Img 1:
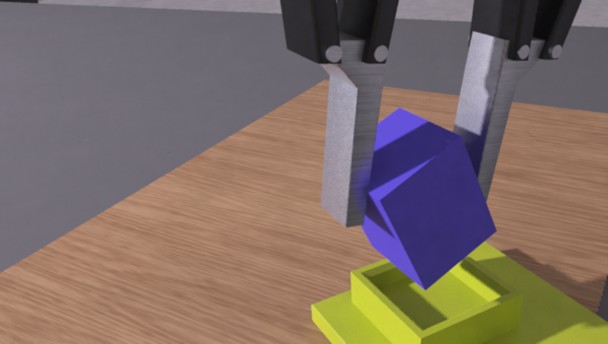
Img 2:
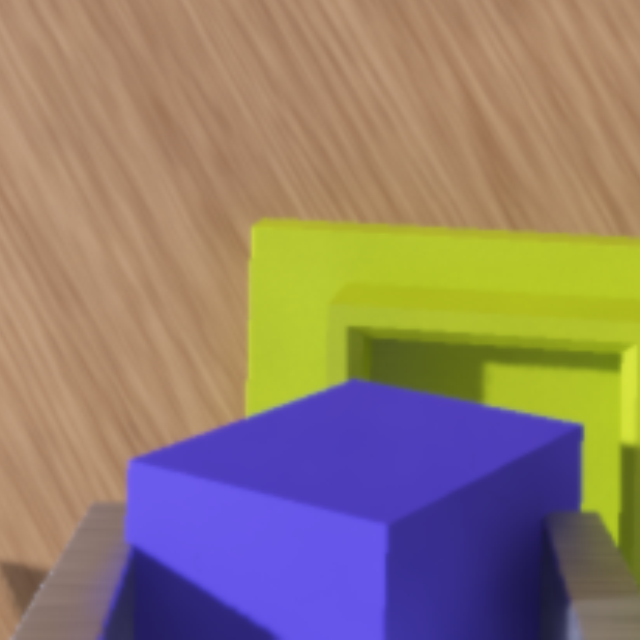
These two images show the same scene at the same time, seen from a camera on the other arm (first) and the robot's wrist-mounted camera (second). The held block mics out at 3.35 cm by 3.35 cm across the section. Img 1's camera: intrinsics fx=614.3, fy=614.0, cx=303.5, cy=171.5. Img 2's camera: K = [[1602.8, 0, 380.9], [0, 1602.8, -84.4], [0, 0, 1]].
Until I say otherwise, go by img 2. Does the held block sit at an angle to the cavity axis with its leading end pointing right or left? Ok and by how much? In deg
Right, 23°
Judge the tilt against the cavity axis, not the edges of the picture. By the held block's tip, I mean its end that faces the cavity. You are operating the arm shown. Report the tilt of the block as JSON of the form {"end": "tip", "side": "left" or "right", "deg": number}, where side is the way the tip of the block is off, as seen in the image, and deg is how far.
{"end": "tip", "side": "right", "deg": 23}
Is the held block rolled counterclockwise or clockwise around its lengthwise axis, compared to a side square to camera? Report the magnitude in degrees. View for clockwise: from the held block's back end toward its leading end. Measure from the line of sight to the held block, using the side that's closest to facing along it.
Clockwise, 35°
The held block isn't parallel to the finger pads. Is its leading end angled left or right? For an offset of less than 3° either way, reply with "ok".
Right
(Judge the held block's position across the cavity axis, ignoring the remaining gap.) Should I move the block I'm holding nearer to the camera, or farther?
I should move it nearer.
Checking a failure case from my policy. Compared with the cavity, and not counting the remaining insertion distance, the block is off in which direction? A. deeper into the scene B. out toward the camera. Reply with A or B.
A
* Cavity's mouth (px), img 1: (433, 282)
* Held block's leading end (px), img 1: (431, 239)
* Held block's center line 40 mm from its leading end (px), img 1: (394, 159)
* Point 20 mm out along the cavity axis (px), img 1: (434, 238)
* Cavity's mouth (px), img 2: (486, 480)
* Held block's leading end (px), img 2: (459, 534)
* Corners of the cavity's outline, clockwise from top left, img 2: (360, 340), (622, 357), (616, 625), (354, 601)
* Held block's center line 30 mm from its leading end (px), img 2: (324, 610)
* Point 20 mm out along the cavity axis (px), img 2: (471, 531)
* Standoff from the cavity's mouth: 20.3 mm
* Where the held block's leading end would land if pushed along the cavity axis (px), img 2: (476, 482)
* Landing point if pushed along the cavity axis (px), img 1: (430, 284)
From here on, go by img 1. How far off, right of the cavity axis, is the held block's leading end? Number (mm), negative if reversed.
-0.9
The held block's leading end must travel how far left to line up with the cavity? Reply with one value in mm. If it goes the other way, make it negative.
-0.9
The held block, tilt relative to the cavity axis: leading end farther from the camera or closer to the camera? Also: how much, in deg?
Farther, 15°
